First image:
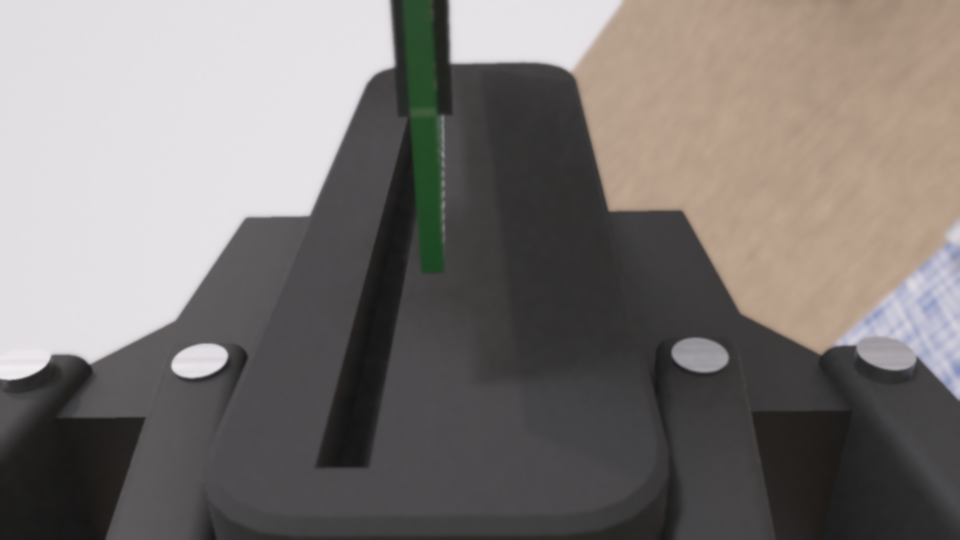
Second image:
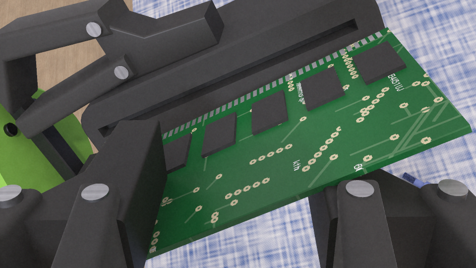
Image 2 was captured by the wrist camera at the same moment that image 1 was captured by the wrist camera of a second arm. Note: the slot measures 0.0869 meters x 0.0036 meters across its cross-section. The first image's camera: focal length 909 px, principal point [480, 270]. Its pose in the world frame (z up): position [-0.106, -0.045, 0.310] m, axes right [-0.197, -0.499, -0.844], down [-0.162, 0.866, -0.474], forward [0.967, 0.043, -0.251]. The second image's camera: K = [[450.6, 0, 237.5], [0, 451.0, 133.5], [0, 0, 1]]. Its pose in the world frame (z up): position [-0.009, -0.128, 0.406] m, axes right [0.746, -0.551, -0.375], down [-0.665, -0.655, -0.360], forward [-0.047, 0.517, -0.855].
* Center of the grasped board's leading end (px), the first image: [436, 85]
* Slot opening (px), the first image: [403, 194]
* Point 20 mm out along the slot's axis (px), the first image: [389, 4]
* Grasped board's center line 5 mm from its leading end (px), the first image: [434, 39]
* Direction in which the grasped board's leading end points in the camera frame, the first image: [0.03, 0.88, 0.48]
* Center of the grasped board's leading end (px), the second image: [245, 97]
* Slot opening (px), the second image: [219, 82]
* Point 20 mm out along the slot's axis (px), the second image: [214, 113]
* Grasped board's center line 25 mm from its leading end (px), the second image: [244, 143]
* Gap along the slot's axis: 10 mm
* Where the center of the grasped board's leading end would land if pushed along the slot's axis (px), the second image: [245, 83]
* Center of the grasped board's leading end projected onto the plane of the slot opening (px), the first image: [440, 168]

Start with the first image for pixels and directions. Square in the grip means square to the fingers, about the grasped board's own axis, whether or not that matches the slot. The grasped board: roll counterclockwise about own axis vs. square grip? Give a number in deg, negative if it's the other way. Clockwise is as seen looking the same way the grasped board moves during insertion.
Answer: 26

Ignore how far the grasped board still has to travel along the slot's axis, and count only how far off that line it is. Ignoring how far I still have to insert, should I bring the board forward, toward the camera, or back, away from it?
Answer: I should bring it forward.

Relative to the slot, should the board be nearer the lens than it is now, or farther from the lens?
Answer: Nearer

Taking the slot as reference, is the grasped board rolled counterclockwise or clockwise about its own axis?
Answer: Counterclockwise

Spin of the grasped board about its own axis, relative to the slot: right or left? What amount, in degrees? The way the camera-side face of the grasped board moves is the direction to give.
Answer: 3 degrees right

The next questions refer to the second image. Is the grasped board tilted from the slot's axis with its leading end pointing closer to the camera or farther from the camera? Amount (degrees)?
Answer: 0 degrees
